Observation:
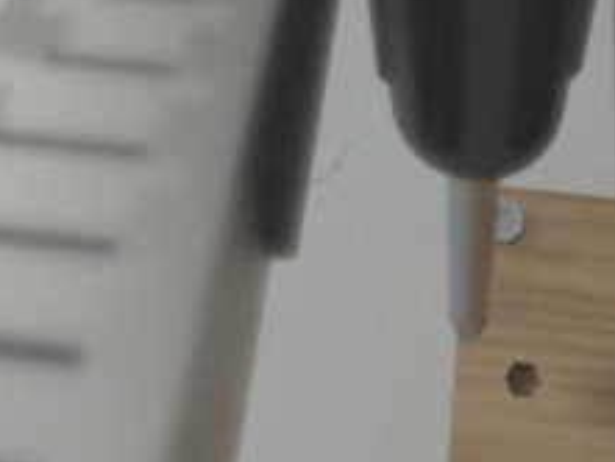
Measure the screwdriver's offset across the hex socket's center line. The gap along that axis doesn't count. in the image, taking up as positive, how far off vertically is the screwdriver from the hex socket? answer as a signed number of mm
+1.2 mm

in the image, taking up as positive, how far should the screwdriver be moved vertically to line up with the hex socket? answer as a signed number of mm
-1.2 mm

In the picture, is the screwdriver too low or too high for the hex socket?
It's too high in the picture.

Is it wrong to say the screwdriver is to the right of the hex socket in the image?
Yes

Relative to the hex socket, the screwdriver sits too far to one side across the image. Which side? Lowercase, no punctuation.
left
